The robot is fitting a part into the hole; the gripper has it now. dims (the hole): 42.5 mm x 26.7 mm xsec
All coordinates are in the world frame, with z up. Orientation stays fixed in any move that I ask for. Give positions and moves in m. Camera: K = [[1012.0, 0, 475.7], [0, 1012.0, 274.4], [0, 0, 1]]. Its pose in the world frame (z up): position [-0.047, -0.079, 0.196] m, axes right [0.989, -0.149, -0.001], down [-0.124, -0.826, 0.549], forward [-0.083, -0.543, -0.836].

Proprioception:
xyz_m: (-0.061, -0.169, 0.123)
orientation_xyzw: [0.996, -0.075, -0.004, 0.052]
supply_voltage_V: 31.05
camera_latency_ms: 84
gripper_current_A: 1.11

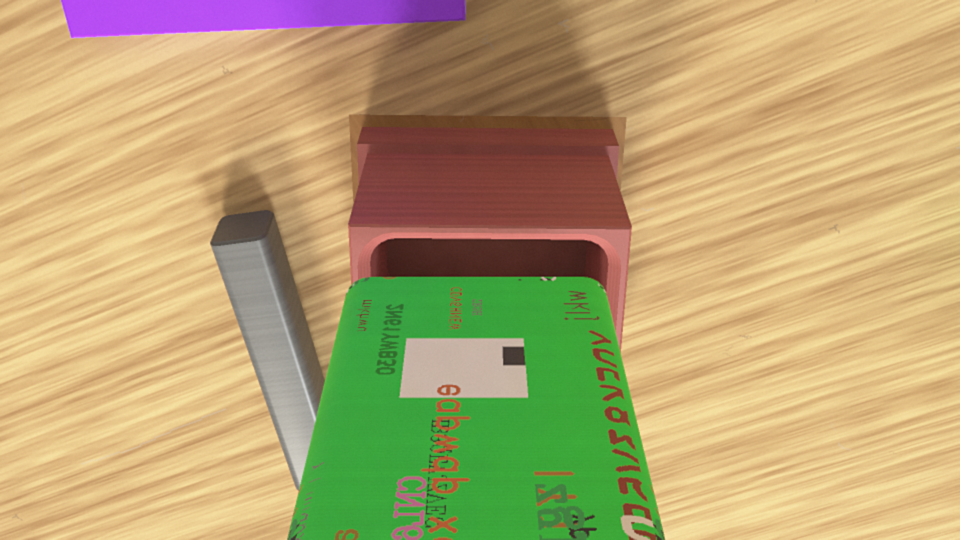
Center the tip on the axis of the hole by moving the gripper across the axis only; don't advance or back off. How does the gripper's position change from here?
(0.002, -0.005, 0.000)
